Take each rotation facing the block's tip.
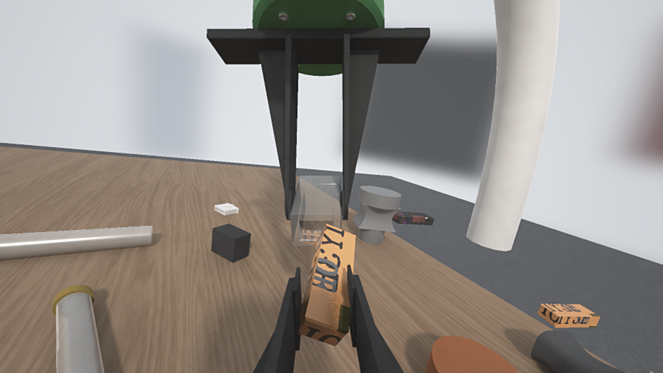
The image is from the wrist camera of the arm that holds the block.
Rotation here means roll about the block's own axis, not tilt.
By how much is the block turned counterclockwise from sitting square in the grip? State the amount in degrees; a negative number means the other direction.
+22
